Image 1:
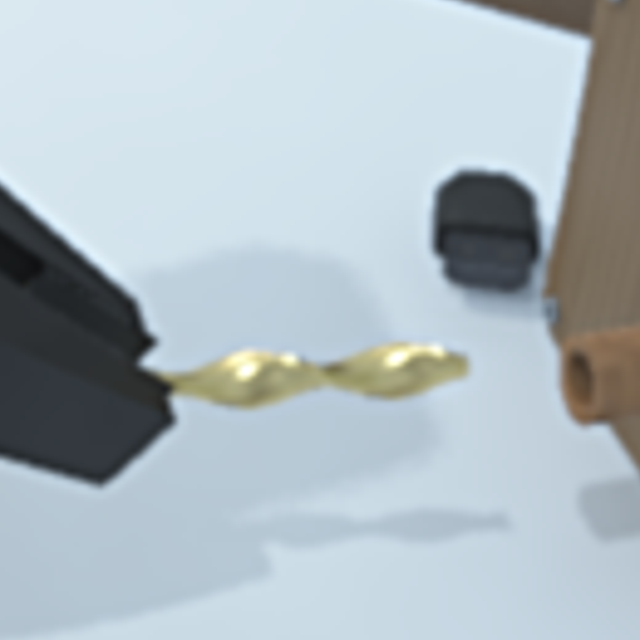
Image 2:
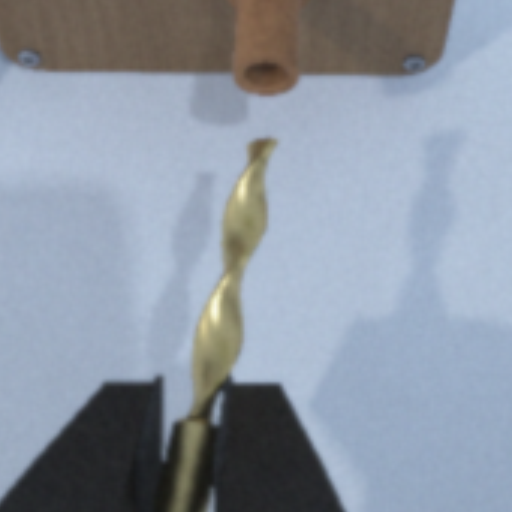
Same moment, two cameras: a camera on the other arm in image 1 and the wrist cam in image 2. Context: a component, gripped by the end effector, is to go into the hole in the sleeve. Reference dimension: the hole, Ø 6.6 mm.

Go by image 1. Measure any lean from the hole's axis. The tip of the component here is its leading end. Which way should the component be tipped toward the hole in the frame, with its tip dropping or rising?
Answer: rising
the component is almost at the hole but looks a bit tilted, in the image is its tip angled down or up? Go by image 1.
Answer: its tip is angled down.
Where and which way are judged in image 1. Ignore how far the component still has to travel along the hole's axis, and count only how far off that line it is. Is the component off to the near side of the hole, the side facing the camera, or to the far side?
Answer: near
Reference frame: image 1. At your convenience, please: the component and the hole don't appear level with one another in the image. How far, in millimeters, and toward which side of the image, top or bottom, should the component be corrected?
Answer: Toward the bottom, 3.3 mm
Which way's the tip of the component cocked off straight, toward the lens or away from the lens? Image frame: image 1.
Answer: Toward
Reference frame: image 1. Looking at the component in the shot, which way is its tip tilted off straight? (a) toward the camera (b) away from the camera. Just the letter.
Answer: a
